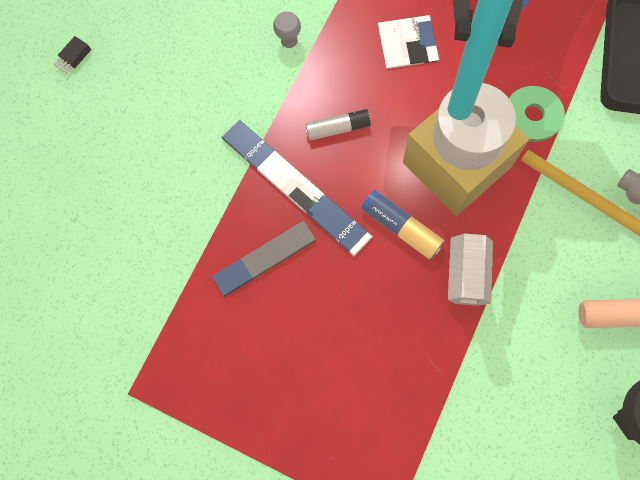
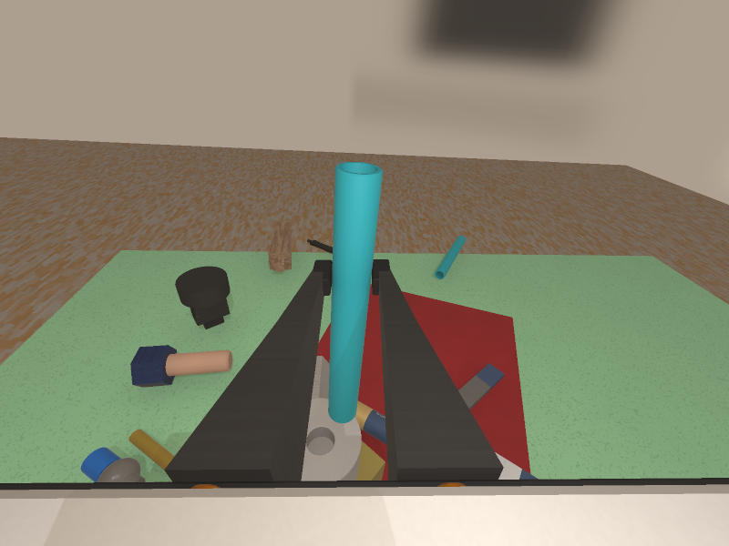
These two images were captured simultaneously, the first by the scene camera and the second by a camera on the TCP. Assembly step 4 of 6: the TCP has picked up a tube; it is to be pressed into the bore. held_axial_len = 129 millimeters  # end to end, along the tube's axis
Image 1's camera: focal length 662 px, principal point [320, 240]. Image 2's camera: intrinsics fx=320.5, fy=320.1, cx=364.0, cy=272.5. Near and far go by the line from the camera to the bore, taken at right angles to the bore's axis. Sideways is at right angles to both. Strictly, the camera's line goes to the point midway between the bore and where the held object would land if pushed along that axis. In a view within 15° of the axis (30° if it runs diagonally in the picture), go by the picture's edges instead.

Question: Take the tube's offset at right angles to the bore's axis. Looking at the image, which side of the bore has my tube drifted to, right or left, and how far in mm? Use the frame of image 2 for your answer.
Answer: Right, 12 mm
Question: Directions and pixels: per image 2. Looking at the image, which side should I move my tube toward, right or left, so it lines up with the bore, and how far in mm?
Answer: Left, 12 mm
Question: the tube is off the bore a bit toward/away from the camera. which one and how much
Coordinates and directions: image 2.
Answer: away, 5 mm
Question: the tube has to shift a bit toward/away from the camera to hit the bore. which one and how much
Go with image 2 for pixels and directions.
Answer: toward, 5 mm
